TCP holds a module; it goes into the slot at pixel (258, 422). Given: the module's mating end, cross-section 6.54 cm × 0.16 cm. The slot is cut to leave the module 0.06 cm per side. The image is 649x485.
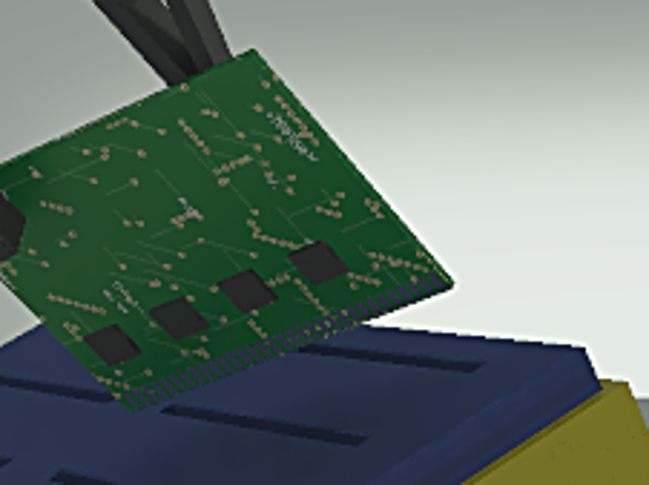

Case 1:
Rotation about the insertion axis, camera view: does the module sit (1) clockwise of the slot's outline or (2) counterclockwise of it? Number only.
2
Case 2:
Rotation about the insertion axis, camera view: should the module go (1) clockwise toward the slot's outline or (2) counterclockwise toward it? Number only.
1
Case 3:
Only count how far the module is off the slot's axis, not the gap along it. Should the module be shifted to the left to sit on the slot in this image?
Yes
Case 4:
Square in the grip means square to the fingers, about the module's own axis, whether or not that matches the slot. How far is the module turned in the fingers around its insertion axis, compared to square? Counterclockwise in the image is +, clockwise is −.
-15.7°
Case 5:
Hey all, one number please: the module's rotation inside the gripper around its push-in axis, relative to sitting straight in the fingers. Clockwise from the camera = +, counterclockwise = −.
15.7°
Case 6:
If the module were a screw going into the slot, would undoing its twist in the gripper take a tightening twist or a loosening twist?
It would take a loosening twist of 15.7 degrees.
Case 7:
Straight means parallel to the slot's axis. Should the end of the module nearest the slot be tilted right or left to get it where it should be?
left
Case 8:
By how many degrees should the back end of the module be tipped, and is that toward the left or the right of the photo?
15.8°, toward the right.
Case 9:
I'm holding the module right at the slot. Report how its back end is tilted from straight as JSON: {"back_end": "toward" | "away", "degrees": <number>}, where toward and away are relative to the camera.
{"back_end": "toward", "degrees": 10.9}
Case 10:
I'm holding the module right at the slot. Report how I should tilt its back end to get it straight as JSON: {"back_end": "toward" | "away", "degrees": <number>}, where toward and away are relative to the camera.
{"back_end": "away", "degrees": 10.9}
